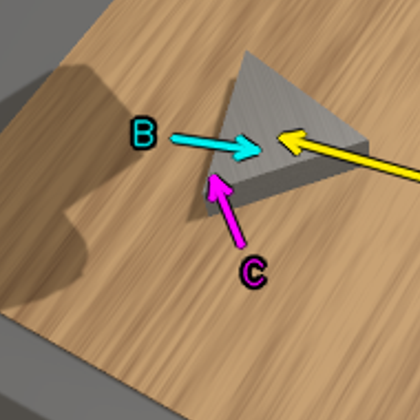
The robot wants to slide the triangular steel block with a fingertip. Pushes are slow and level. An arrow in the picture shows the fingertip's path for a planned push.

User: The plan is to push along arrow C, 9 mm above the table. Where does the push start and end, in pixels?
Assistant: From [241, 245] to [213, 178]

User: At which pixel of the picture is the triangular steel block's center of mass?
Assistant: [274, 138]

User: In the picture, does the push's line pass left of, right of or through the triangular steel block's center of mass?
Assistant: Left of it

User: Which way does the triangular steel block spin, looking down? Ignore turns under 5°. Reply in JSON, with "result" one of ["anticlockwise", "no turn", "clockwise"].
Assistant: {"result": "clockwise"}
